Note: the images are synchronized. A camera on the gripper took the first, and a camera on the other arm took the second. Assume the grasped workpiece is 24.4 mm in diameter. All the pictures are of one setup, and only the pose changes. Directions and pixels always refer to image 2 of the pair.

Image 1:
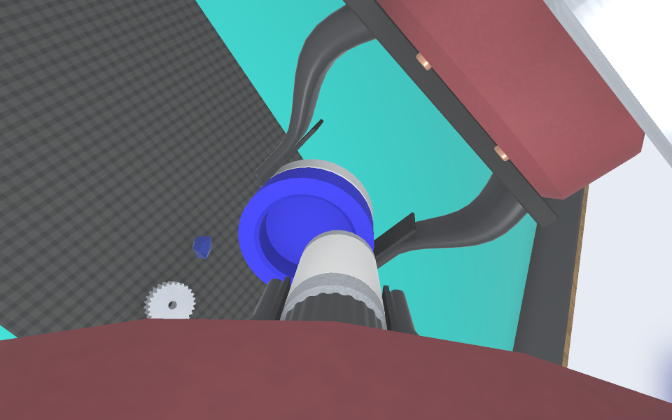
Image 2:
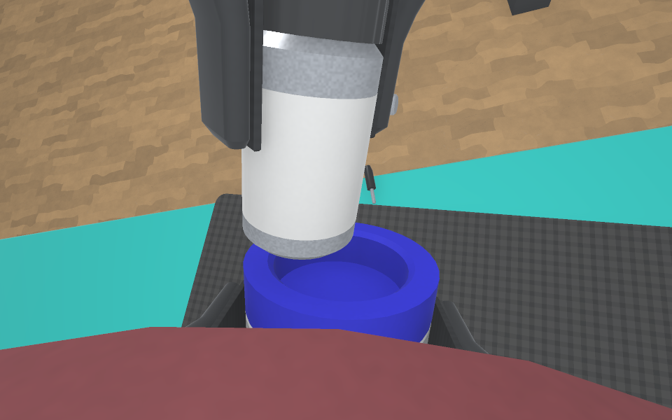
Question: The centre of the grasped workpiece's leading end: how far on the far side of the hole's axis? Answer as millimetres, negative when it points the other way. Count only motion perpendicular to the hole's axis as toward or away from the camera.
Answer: -7.0
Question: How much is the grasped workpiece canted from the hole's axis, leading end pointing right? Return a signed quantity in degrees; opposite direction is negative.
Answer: -4
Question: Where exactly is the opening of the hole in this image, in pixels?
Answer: [341, 257]

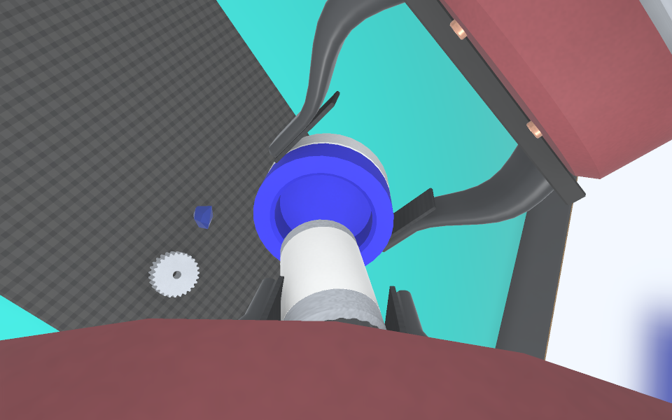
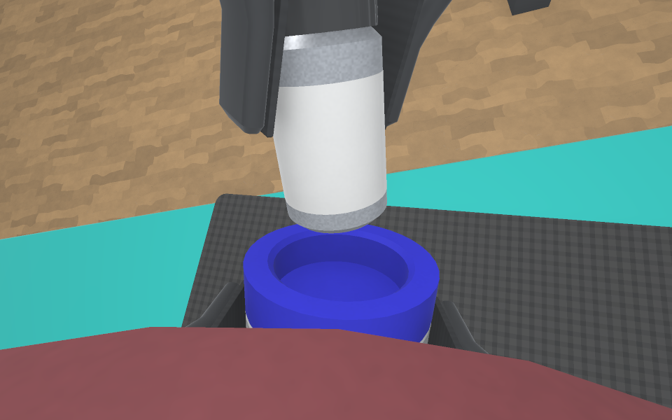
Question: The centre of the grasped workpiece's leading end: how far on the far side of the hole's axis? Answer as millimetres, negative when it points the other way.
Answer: 2.2
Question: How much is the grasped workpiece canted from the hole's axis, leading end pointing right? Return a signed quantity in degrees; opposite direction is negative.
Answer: 8
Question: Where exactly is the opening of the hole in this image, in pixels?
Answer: [341, 257]

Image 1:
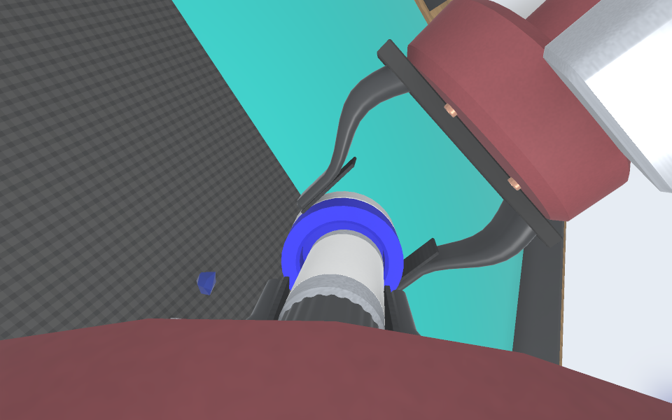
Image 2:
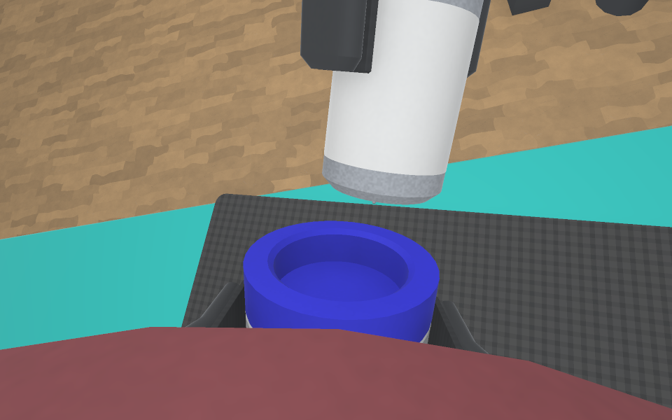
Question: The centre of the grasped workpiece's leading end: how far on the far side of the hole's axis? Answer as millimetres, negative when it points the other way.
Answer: -8.8
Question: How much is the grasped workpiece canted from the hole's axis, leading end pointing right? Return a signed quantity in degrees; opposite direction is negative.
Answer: -4
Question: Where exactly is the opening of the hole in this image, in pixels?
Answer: [341, 257]

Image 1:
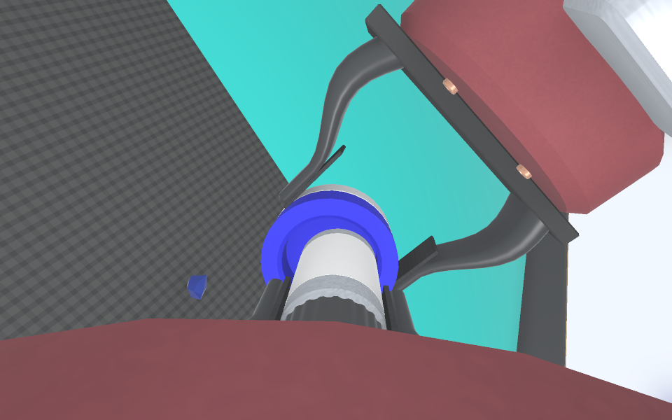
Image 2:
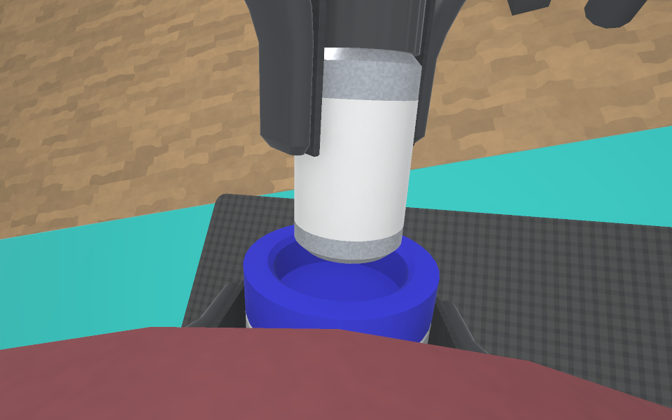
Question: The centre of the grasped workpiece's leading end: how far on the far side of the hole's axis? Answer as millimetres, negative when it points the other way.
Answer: -6.0
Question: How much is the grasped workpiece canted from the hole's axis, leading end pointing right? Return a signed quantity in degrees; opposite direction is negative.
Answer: 1
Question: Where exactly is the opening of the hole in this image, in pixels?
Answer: [341, 257]

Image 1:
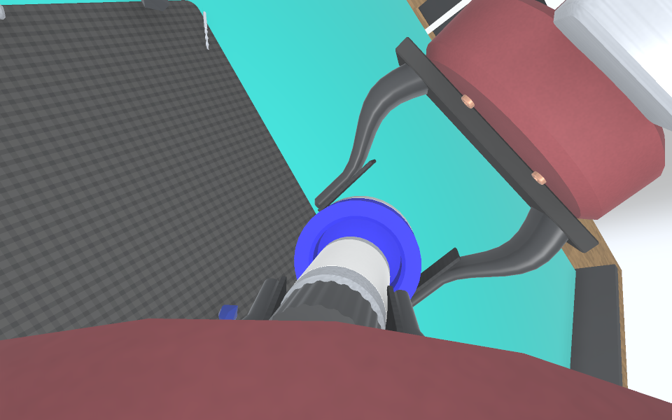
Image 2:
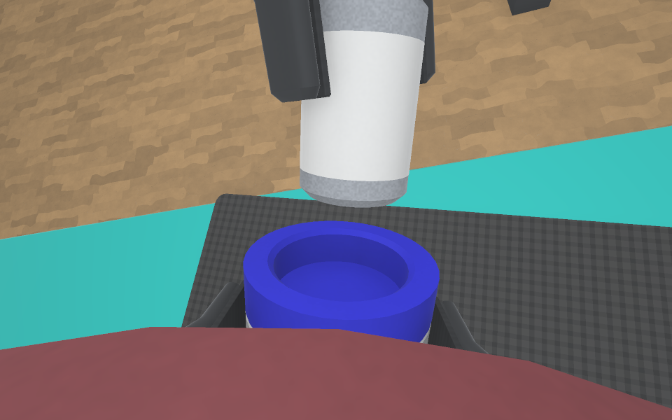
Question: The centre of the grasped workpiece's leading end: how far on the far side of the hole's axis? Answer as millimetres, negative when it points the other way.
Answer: -2.0
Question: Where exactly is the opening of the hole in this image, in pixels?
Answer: [341, 257]
